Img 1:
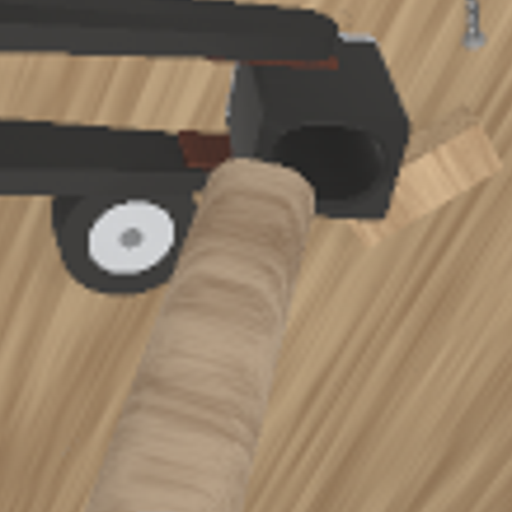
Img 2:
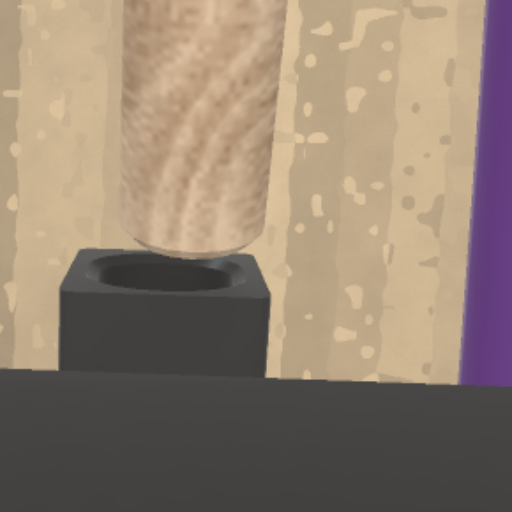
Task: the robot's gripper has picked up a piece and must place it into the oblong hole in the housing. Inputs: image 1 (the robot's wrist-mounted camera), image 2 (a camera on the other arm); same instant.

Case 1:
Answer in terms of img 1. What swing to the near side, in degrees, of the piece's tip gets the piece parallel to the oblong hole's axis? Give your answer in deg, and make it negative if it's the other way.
6

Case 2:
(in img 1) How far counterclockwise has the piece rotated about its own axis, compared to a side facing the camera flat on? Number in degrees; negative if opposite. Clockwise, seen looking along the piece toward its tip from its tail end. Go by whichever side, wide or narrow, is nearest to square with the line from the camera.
4

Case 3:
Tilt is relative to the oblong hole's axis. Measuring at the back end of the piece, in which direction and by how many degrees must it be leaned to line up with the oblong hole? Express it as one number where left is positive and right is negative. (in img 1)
-15°

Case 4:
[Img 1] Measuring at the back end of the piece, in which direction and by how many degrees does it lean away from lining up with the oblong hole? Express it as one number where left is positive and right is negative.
+15°

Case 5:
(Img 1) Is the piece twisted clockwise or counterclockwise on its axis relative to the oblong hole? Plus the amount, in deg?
0 deg
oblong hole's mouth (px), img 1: x=326, y=166
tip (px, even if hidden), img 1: x=261, y=193
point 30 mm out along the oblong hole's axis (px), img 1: x=361, y=280
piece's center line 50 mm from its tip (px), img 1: x=198, y=398
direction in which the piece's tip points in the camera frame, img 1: [0.22, -0.56, 0.80]
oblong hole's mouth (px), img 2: x=165, y=270
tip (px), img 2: x=190, y=222
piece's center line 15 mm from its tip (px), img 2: x=201, y=44
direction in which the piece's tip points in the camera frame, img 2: [-0.03, 0.84, 0.55]
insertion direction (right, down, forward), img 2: [-0.03, 0.96, 0.29]
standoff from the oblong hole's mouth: 6 mm
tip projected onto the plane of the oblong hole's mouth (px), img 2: x=187, y=293
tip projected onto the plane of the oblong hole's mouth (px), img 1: x=256, y=171
